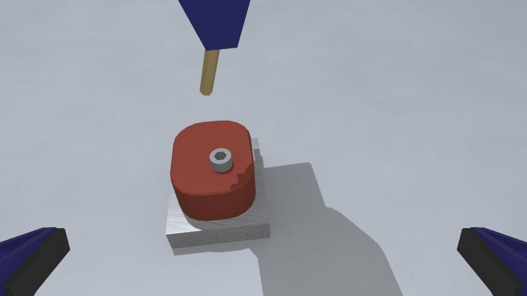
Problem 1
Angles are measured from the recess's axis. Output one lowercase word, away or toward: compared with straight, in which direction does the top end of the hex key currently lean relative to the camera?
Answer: toward
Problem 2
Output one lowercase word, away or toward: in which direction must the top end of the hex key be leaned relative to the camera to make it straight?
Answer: away
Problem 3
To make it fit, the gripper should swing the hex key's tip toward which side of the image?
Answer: Right
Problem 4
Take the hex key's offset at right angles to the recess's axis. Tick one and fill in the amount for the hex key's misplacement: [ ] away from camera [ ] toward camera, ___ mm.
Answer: Toward camera, 1 mm
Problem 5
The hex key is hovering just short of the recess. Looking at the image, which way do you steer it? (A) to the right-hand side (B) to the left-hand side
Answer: A
